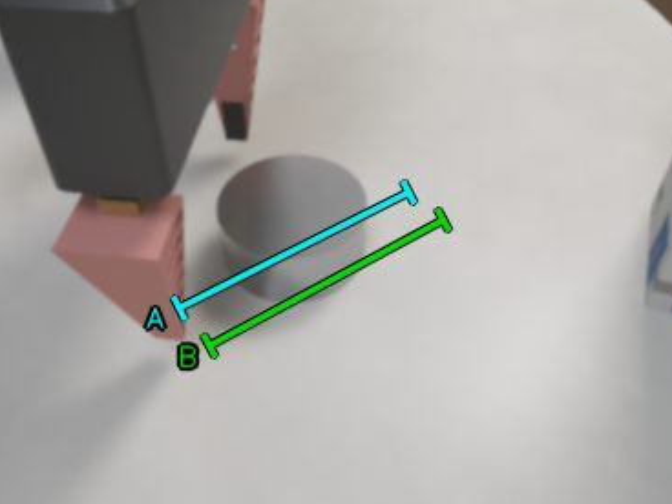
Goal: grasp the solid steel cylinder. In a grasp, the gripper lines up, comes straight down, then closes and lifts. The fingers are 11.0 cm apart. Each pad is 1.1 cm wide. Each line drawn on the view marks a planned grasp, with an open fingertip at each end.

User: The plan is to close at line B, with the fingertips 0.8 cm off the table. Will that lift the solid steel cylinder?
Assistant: No
